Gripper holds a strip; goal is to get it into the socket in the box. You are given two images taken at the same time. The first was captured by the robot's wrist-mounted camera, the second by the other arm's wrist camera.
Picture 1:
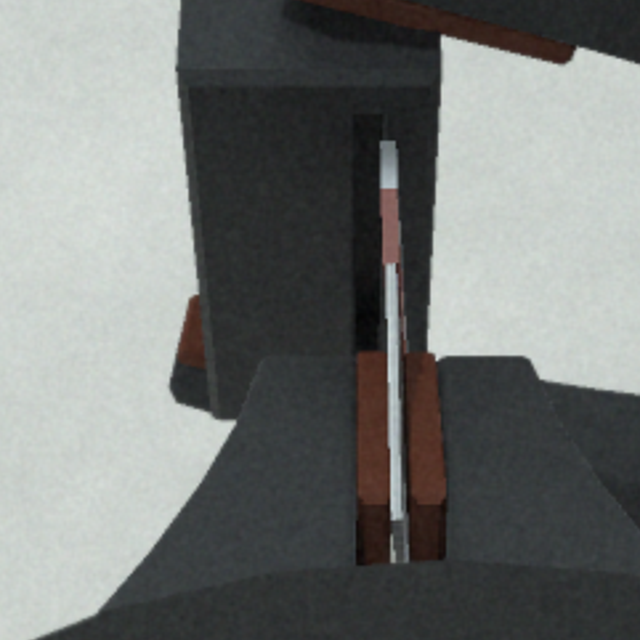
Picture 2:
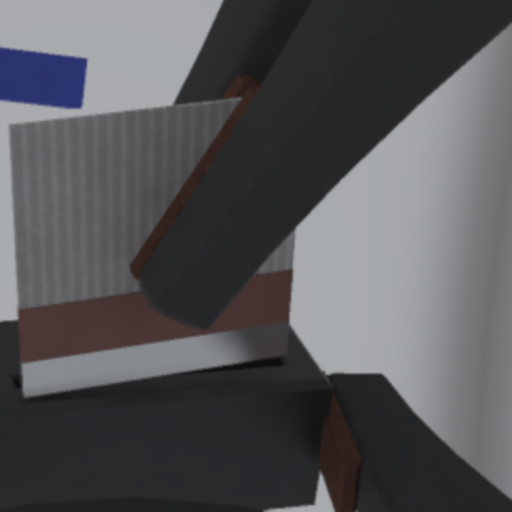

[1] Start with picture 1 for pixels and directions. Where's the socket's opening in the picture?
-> (368,245)
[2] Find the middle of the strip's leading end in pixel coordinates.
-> (395,255)
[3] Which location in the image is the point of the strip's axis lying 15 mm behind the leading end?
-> (399,434)
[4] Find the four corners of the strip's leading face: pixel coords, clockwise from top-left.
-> (380,142), (395,142), (407,352), (394,352)
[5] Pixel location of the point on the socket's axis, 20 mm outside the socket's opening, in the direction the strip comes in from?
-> (369,479)
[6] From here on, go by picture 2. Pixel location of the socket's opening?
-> (151,370)
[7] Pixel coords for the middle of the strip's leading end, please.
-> (156,373)
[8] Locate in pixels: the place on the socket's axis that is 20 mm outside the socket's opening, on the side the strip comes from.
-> (165,192)
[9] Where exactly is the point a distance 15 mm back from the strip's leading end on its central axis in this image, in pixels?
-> (158,241)
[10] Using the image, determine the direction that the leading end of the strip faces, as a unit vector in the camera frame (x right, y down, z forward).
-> [0.02, 0.86, 0.51]
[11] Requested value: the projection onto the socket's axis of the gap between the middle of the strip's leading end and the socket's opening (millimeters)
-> 0.9
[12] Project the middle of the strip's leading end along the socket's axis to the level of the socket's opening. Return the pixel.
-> (156,380)
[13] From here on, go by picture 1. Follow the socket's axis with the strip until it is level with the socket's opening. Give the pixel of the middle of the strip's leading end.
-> (394,245)
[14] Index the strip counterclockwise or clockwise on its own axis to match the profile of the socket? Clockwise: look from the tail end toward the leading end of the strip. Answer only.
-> clockwise
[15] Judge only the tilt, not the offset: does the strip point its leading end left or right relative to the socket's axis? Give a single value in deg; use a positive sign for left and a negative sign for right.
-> 0
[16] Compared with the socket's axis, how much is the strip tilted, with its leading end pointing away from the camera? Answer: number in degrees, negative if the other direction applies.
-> -3
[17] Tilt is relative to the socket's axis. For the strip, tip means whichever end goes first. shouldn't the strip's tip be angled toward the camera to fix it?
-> no
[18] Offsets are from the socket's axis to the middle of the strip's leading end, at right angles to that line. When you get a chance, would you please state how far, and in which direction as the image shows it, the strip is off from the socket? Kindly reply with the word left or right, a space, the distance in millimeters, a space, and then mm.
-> right 2.0 mm
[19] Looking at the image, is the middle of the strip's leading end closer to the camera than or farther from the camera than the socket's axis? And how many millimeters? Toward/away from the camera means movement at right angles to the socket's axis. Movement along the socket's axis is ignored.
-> 0.1 mm farther
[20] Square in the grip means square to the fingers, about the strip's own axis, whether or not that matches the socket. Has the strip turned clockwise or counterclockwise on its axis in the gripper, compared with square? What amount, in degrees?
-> 3° counterclockwise
